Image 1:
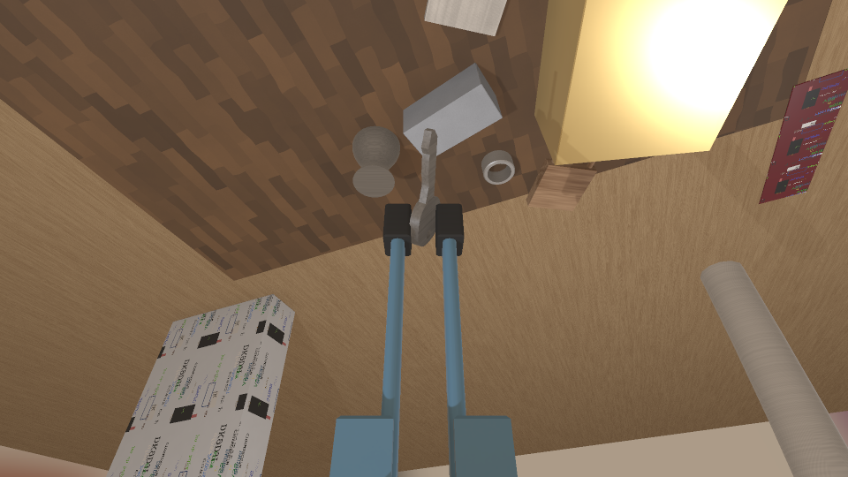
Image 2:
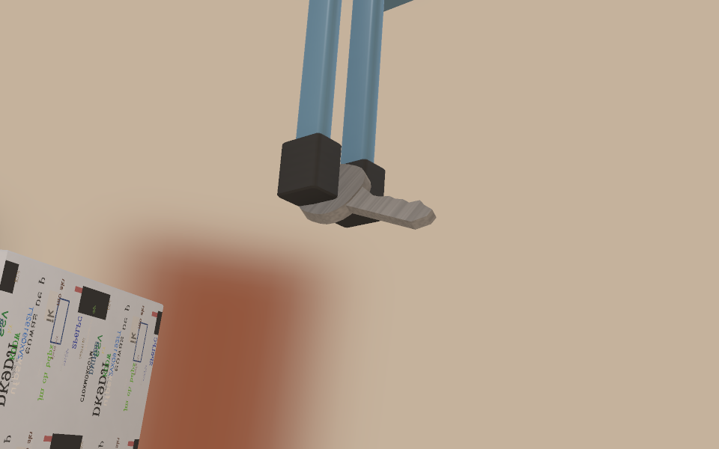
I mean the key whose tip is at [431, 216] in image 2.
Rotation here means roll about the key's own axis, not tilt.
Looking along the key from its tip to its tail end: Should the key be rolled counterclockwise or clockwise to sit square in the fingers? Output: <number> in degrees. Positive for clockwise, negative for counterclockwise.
-27
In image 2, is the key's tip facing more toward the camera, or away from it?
Toward
